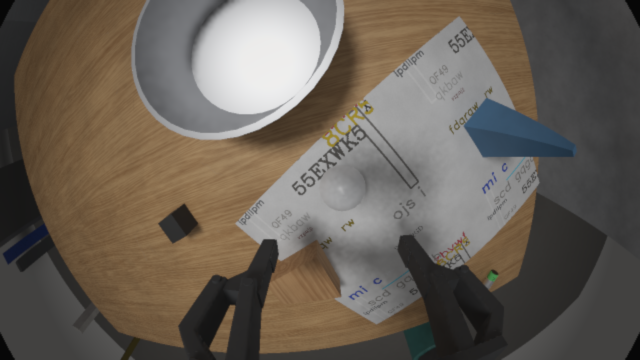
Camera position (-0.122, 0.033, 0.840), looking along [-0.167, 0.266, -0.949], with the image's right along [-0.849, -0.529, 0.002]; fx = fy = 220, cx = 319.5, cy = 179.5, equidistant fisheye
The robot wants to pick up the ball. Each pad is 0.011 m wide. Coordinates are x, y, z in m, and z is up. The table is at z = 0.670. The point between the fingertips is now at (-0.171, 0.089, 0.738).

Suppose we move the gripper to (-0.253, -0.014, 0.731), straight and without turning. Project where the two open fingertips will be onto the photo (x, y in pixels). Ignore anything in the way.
(480, 170) and (537, 171)

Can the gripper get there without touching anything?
Yes.

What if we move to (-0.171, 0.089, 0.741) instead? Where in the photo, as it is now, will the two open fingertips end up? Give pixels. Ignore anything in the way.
(277, 250) and (400, 246)

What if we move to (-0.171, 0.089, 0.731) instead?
(279, 240) and (395, 237)

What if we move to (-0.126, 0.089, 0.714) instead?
(225, 192) and (333, 191)

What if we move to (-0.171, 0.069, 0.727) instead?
(296, 212) and (413, 209)
